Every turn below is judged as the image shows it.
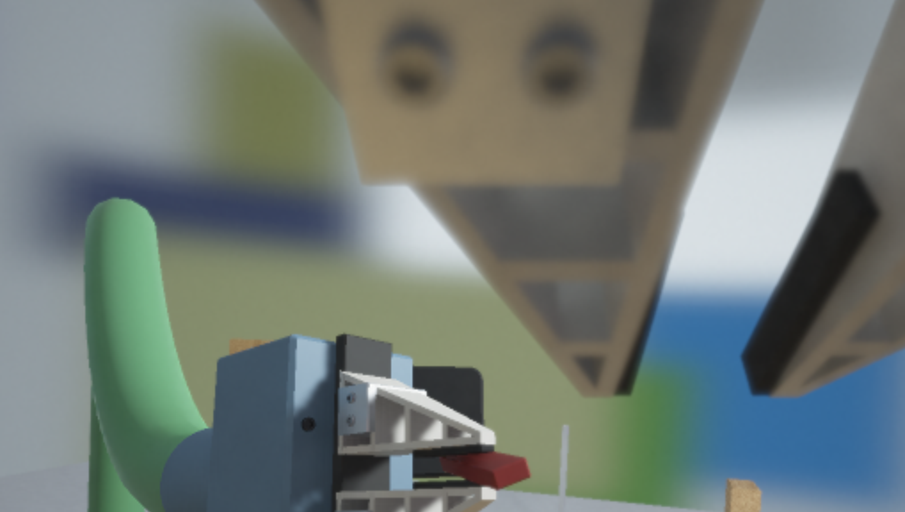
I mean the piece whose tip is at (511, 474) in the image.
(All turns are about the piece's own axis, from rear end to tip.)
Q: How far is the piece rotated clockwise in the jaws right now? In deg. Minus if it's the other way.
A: -19

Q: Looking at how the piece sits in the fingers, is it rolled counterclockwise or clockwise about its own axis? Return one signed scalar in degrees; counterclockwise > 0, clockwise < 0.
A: 19
